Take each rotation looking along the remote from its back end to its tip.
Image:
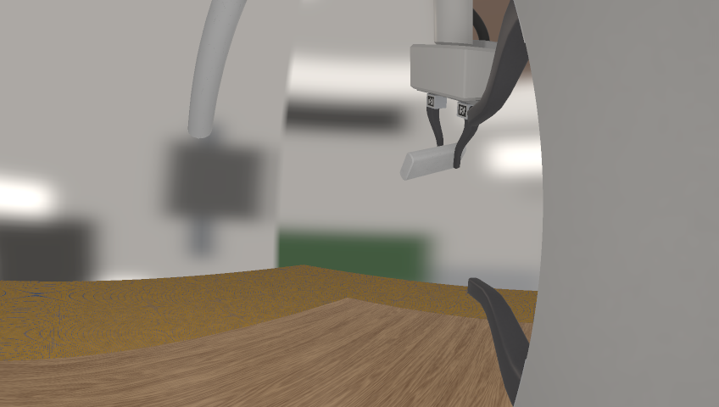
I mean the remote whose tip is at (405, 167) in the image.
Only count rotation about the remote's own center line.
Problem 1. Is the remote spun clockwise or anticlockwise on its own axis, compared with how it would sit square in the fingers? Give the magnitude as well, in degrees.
anticlockwise, 27 deg

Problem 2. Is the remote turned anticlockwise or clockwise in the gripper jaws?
anticlockwise
